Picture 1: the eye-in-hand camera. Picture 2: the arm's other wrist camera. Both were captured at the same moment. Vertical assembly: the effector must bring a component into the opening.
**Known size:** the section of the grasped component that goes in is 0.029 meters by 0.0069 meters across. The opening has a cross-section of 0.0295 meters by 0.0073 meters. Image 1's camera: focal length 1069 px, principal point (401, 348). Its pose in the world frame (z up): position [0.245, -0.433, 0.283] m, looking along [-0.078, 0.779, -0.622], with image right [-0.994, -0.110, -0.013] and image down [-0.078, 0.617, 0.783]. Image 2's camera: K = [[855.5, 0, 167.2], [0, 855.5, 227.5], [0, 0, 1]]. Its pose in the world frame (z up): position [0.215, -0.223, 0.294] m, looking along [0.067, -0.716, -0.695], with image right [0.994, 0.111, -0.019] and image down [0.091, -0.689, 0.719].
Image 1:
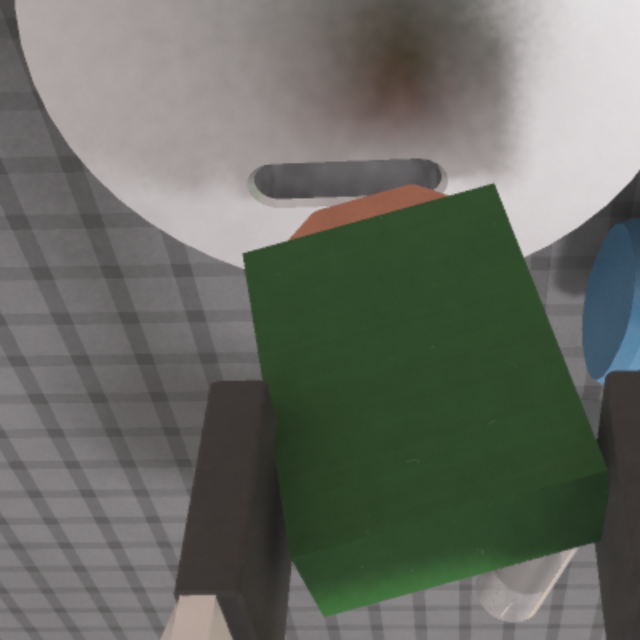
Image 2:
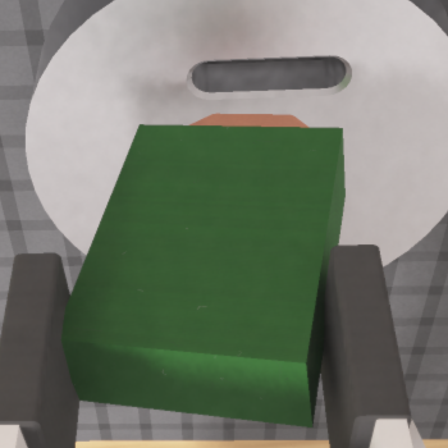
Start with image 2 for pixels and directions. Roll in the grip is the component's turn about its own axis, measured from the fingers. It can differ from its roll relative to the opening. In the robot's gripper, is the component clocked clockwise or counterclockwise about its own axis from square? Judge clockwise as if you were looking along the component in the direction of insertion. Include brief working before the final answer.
Across its tip, its midline runs from (207, 122) to (299, 123)
Square in the fingers, that would run from (207, 117) to (299, 127)
So it's rolled about 7° counterclockwise
=> Counterclockwise
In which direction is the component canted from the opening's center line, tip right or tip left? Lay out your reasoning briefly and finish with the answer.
Tip at (252, 122)
50 mm back along its center line: (195, 337)
If it were straight, that would be at (269, 340)
The difference has a component of 74.1 px left
At about 6.81 px/mm, that's 74.1 / 6.81 = 10.9 mm
Its tail end leans asin(10.9 / 50) = 13° that way, so its tip points right
=> Right
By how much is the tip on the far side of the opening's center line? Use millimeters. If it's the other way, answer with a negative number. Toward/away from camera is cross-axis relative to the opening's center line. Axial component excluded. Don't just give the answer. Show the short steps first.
Image 2: tip at (252, 122), opening at (268, 78)
Image 1: tip at (365, 207), opening at (347, 183)
Let g be the gap along the axis, d the offset away from image 2's camera, and s the offset to the right in image 2
s ≈ -3.8 mm
In image 2 it looks 7.8 mm out along the axis: 0.59 g + 0.8 d + 0.02 s = 7.8
In image 1 it looks 3.2 mm out along the axis: 0.68 g - 0.71 d + 0.17 s = 3.2
Solving: g = 9.0 mm, d = 3.2 mm
=> 3.2
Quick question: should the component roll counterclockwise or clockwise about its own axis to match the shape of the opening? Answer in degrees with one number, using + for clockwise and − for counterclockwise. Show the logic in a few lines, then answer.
Across its tip, its midline runs from (207, 122) to (299, 123)
Matched to the opening, that would run from (207, 117) to (299, 127)
So it's rolled about 7° counterclockwise
=> 7
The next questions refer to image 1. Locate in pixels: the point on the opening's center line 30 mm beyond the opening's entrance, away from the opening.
(337, 332)
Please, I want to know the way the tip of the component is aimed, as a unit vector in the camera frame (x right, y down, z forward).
[-0.20, -0.75, 0.63]
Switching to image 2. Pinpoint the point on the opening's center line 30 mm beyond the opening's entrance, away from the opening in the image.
(280, 186)
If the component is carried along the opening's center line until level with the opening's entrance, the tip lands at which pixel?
(250, 93)
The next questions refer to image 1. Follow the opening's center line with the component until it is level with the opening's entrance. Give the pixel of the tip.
(367, 166)
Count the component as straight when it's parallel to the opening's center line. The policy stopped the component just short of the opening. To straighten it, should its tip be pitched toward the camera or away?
Its tip should be pitched toward the camera.
